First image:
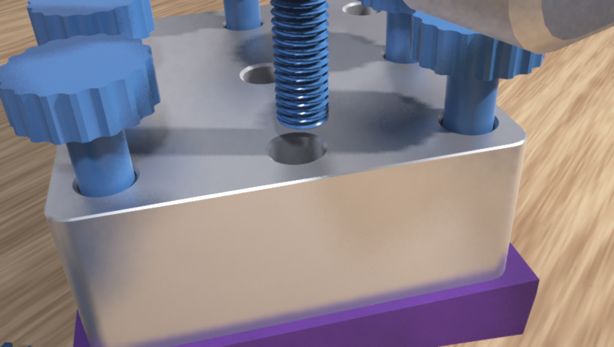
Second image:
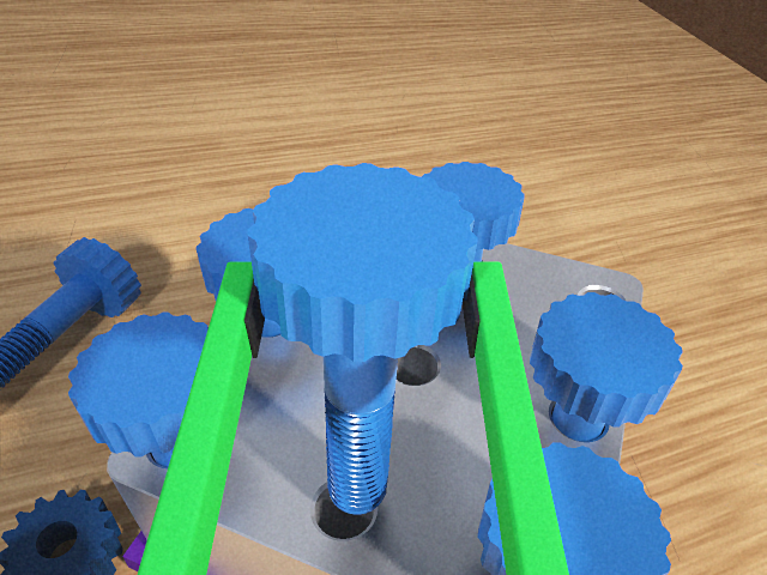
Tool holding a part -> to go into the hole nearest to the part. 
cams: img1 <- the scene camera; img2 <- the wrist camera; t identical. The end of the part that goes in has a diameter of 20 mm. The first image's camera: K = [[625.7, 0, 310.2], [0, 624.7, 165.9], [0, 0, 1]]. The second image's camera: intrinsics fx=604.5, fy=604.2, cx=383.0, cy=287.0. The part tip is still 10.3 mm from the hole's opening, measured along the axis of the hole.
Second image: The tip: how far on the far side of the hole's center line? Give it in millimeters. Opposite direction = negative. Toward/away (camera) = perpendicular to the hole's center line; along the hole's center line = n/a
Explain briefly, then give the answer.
The second image: tip at (357, 487), hole at (344, 507)
The first image: tip at (302, 118), hole at (296, 147)
Let g be the gap along the axis, d the offset away from the second image's camera, and s the offset to the right in the second image
s ≈ 4.9 mm
In the second image it looks 5.7 mm out along the axis: 0.45 g + 0.89 d - 0.02 s = 5.7
In the first image it looks 10.9 mm out along the axis: 0.85 g + 0.41 d + 0.32 s = 10.9
Solving: g = 10.4 mm, d = 1.3 mm
=> 1.3

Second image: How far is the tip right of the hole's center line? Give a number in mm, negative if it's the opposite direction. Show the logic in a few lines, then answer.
Tip at (357, 487), hole at (344, 507)
Gap along the axis ≈ 10.3 mm
Pushed straight in, it lands at (358, 502)
Its miss has a component of 14.1 px right
Scale that way ≈ 2.89 px/mm
Offset = 14.1 / 2.89 = 4.9 mm
=> 4.9

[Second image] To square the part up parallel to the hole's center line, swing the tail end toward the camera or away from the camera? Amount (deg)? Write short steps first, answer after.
Tip at (357, 487)
50 mm back along its center line: (359, 398)
If it were straight, that would be at (353, 398)
The difference has a component of 0.6 px toward the camera
At about 2.92 px/mm, that's 0.6 / 2.92 = 0.2 mm
Its tail end leans asin(0.2 / 50) = 0° that way
=> 0 degrees
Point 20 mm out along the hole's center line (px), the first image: (293, 100)
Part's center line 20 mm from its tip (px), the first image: (301, 68)
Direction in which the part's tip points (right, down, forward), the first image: [0.02, 0.85, 0.53]
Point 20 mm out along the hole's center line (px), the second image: (341, 477)
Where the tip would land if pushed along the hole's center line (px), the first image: (303, 141)

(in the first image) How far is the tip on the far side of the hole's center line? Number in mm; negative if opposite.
4.1

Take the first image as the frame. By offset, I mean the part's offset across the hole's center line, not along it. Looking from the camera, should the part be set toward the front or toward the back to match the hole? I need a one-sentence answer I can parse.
It should be set toward the front.

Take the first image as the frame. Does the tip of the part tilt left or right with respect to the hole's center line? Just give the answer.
Left

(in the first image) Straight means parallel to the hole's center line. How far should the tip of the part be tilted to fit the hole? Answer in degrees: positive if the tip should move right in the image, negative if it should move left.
+2°
